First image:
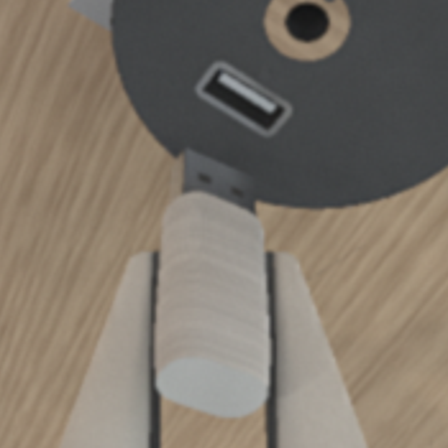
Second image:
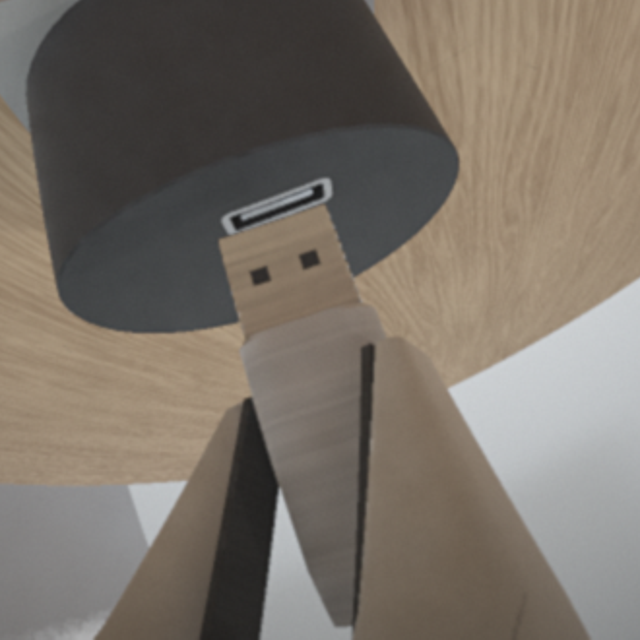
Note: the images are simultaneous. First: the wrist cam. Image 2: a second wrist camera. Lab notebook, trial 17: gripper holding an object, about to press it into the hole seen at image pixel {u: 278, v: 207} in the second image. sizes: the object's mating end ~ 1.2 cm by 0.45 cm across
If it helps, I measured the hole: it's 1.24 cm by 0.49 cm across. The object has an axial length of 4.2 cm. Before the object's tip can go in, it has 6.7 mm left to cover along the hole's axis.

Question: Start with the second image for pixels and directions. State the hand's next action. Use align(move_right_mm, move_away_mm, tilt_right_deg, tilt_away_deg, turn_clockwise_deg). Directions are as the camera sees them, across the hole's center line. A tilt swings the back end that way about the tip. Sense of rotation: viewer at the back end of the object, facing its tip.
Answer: align(1.3, 10.0, 4, 2, 6)
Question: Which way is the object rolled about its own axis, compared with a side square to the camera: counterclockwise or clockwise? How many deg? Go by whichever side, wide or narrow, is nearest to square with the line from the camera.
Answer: Counterclockwise, 6°
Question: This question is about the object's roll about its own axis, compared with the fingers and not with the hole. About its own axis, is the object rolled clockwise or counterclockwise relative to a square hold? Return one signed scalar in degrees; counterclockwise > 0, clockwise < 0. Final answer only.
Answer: -28
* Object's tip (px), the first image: (213, 173)
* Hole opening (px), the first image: (244, 99)
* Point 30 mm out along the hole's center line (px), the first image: (239, 212)
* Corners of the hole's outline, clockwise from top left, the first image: (219, 66), (287, 109), (268, 131), (201, 90)
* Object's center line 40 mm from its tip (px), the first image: (212, 376)
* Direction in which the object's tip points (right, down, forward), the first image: [0.00, -0.67, 0.74]
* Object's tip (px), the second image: (274, 228)
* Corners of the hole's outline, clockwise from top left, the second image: (228, 216), (322, 181), (325, 197), (235, 231)
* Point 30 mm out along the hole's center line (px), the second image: (374, 426)
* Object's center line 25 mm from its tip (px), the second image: (347, 447)
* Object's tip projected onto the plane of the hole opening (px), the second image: (254, 177)
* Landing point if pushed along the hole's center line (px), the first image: (215, 150)
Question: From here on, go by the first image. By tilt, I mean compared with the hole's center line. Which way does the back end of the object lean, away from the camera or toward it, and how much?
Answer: Away from the camera, 4 degrees.
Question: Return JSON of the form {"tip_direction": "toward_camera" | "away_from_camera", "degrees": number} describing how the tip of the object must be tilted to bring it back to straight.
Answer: {"tip_direction": "away_from_camera", "degrees": 4}
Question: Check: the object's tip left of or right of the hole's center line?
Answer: Left
